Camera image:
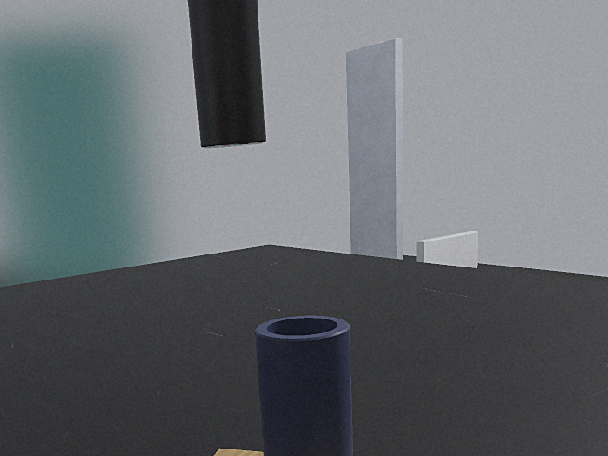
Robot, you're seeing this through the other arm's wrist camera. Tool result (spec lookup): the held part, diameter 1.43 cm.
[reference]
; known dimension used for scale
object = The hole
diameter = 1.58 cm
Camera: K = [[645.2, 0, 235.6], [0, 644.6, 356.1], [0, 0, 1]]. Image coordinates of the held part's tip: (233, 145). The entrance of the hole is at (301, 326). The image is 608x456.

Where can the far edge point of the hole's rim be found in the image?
(299, 318)
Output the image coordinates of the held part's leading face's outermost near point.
(231, 144)
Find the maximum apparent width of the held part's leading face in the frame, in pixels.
65
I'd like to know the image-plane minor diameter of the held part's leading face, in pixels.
2
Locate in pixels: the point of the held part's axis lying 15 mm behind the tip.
(227, 71)
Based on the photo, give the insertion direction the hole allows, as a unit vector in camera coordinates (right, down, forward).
[0.08, 0.95, 0.29]
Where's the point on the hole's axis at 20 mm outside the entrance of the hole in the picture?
(297, 236)
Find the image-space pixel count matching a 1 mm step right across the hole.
4.5
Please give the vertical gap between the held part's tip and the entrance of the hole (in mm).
39.6
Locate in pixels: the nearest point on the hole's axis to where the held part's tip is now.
(292, 139)
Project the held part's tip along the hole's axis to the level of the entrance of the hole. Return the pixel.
(246, 321)
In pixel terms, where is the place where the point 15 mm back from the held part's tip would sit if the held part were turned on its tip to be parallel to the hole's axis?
(227, 71)
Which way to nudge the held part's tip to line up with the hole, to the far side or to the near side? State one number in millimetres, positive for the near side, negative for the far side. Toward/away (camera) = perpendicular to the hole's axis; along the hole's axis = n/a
7.7
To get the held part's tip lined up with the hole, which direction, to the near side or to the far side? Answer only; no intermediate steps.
Near side
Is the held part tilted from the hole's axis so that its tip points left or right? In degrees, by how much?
0.0°
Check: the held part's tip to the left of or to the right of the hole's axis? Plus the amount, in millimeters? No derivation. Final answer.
12.4 mm left
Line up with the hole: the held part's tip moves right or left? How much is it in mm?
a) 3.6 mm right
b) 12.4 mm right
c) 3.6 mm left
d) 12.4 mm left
b
